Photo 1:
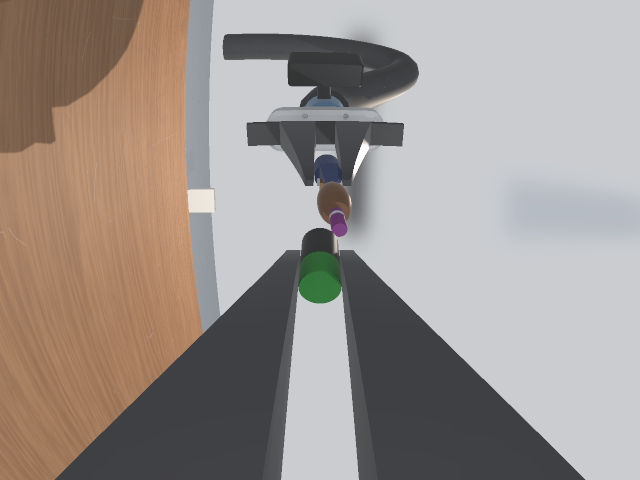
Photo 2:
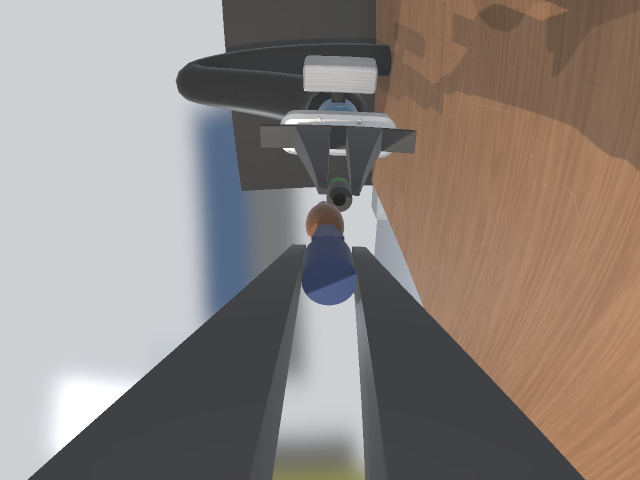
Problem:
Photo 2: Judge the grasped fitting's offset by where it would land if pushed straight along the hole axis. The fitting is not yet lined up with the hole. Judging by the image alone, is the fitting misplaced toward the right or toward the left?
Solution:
Toward the left
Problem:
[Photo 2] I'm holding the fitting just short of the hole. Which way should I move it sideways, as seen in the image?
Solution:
Right.
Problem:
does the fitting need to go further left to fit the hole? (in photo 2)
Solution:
no
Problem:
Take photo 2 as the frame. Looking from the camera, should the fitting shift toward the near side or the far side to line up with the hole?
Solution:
Near side
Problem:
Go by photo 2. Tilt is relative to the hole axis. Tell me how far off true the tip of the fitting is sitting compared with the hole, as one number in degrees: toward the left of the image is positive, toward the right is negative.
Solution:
3°
